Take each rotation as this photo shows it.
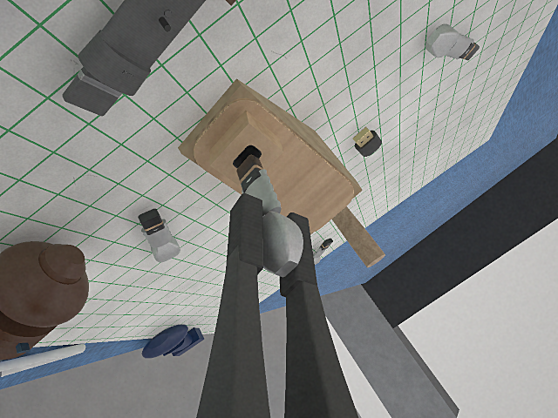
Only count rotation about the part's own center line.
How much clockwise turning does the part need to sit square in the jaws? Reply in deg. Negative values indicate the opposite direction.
-12

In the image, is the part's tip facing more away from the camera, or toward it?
away

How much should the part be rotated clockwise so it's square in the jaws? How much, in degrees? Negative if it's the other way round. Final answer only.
-12
